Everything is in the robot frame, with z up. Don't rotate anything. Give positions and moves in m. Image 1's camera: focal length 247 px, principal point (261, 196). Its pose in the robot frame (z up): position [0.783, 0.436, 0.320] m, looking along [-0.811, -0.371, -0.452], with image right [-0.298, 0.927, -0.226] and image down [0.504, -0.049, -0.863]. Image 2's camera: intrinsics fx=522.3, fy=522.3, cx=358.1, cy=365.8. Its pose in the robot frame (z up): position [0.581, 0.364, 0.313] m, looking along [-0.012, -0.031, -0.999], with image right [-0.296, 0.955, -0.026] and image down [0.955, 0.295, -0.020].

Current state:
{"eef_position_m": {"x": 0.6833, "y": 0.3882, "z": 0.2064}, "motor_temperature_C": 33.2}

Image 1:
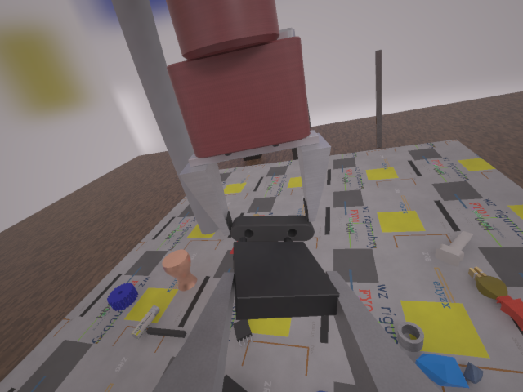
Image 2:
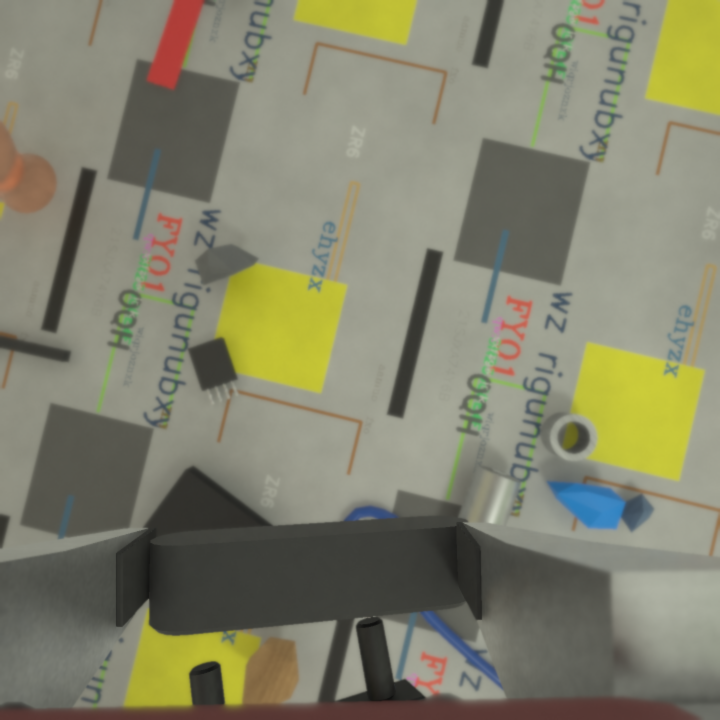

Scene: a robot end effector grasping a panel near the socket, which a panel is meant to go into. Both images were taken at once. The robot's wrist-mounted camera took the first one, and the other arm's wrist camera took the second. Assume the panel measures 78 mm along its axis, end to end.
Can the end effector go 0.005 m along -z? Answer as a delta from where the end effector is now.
{"x": 0.0000, "y": 0.0000, "z": -0.0050}
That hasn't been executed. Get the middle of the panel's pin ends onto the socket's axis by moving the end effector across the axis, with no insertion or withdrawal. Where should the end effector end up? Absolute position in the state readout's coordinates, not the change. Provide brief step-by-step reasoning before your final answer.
Now at {"x": 0.6833, "y": 0.3882, "z": 0.2064}
Move by {"x": -0.0016, "y": 0.0043, "z": 0.0012}
x: 0.6833 - 0.0016 = 0.6817
y: 0.3882 + 0.0043 = 0.3925
z: 0.2064 + 0.0012 = 0.2076
Answer: {"x": 0.6817, "y": 0.3925, "z": 0.2076}
